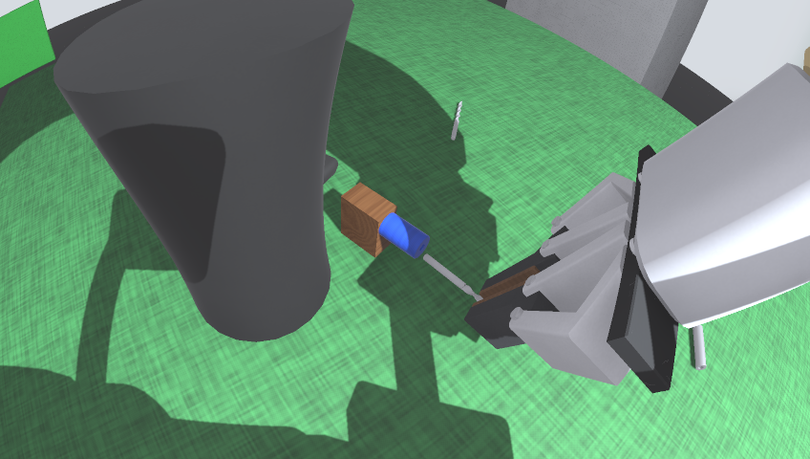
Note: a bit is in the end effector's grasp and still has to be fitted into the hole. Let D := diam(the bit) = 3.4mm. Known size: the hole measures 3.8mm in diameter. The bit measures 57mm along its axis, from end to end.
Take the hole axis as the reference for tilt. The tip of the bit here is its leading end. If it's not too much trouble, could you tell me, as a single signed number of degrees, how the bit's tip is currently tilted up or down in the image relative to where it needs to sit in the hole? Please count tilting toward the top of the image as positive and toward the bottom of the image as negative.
+3°

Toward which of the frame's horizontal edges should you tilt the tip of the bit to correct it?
Toward the bottom edge

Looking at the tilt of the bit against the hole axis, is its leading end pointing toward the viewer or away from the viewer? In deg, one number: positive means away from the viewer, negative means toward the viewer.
10

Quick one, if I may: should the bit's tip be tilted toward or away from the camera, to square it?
Toward

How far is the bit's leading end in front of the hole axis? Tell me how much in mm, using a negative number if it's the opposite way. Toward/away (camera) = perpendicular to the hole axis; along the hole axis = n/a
-8

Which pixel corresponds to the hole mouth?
(422, 247)

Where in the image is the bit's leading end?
(424, 256)

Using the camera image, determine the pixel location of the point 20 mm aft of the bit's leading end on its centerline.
(455, 280)

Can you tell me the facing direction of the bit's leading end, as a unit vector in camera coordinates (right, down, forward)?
[-0.70, -0.53, 0.48]

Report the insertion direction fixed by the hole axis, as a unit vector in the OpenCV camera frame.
[-0.79, -0.53, 0.32]

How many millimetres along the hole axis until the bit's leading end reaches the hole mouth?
1 mm

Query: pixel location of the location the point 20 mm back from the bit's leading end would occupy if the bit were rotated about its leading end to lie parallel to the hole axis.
(458, 278)

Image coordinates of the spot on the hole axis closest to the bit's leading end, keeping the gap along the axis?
(424, 249)

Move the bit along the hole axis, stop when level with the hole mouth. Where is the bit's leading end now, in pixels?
(422, 254)
